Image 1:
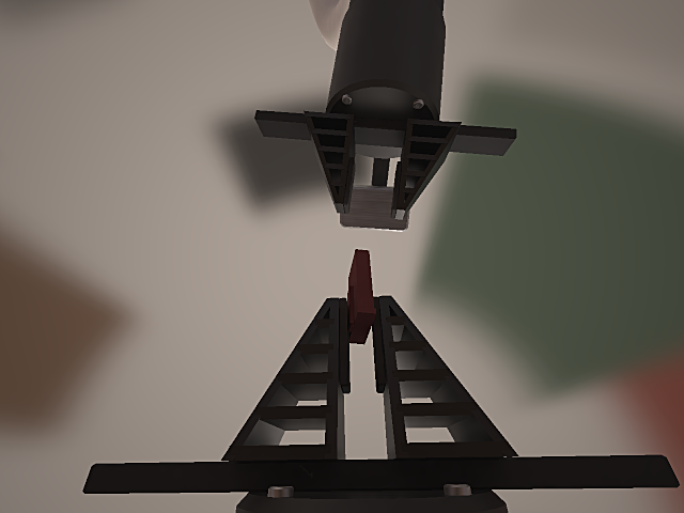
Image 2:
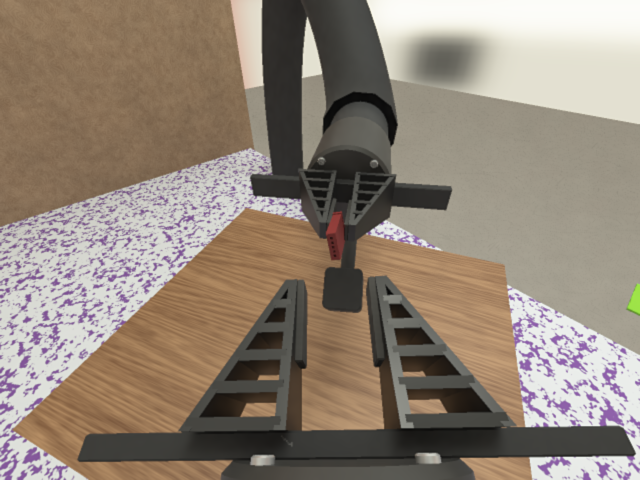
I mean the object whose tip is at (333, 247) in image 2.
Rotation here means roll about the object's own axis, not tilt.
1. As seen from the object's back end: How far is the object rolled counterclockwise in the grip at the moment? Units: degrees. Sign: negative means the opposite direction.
-12
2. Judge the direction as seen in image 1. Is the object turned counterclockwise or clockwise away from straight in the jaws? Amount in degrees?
12 deg clockwise
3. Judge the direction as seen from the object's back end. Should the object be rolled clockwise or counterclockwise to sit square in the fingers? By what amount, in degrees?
12 deg counterclockwise
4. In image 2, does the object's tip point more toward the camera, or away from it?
Toward
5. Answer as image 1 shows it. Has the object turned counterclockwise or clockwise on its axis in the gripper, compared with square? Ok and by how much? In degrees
12 deg clockwise
